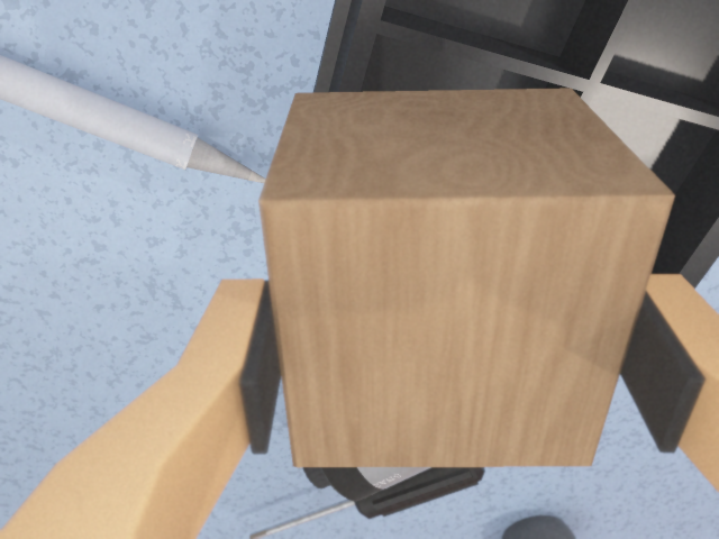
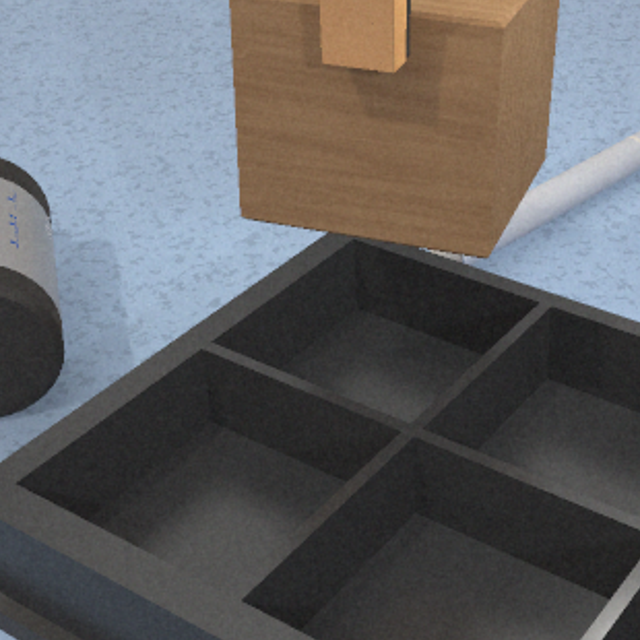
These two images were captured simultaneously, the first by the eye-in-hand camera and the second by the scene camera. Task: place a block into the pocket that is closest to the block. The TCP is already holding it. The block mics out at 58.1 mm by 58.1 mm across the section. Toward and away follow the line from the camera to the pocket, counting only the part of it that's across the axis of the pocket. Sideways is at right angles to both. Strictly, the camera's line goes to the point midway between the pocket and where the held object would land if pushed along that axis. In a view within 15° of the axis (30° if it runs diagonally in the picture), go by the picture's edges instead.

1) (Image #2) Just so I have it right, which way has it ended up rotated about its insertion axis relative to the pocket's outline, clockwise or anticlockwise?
Anticlockwise
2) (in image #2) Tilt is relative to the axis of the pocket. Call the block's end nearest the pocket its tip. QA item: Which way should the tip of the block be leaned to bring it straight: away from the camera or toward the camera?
The tip should be leaned 4° away from the camera.
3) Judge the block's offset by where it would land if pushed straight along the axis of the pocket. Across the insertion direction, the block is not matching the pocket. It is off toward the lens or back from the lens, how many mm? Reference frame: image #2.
Back from the lens, 9 mm.
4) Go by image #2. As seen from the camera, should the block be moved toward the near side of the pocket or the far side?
near
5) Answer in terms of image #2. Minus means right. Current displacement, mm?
-7 mm
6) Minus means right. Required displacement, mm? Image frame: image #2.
7 mm
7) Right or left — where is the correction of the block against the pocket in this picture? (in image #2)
Left
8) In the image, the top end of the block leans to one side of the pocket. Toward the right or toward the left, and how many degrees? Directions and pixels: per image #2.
Toward the right, 3°
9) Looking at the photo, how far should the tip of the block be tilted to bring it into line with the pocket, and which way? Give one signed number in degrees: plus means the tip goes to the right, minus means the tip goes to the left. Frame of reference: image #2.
3°
